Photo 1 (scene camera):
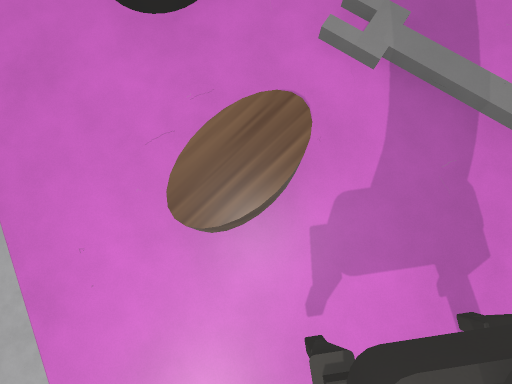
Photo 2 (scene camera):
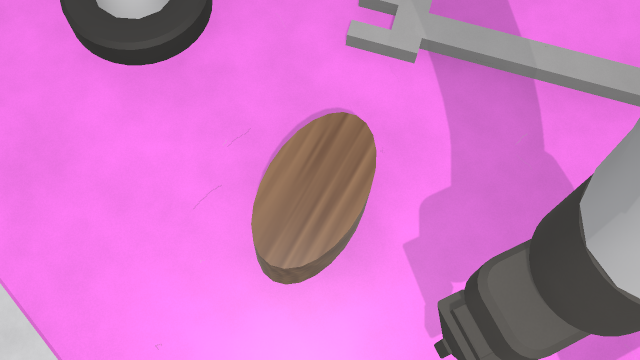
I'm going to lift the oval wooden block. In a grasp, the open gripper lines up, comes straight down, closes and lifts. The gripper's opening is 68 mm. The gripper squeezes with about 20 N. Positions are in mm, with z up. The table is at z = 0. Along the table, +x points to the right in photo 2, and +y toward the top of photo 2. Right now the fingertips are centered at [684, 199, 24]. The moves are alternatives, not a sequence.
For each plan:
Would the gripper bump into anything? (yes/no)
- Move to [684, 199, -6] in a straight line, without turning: yes
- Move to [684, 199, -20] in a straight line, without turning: yes
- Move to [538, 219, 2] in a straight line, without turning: yes
